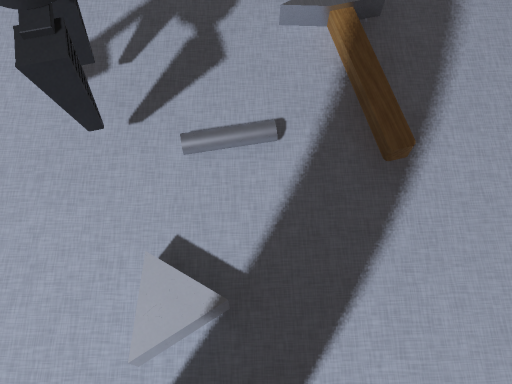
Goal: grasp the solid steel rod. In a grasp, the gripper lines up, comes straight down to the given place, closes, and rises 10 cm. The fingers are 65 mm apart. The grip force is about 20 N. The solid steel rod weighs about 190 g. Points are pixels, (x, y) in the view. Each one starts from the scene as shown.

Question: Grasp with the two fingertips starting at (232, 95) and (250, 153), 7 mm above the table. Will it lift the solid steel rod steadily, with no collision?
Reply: Yes.

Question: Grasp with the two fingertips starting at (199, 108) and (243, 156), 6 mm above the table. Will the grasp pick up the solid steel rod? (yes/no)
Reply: yes

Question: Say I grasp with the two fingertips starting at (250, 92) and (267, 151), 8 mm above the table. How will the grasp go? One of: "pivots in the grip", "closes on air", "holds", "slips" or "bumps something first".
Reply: holds

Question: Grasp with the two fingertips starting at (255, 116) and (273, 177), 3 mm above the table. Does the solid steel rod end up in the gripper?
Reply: Yes

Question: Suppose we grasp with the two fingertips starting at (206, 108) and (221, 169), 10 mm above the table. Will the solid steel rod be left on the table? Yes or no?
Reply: No

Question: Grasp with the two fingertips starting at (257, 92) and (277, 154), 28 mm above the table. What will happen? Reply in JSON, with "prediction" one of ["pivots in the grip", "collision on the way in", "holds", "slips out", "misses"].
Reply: {"prediction": "misses"}

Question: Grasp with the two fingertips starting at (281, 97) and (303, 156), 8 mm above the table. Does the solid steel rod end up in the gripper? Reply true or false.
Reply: false

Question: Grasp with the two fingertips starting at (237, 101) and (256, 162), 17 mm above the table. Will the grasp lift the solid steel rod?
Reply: No.

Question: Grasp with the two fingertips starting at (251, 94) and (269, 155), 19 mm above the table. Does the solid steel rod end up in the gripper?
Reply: No.

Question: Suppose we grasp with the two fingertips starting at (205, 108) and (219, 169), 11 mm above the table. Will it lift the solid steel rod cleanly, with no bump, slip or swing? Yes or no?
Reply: Yes
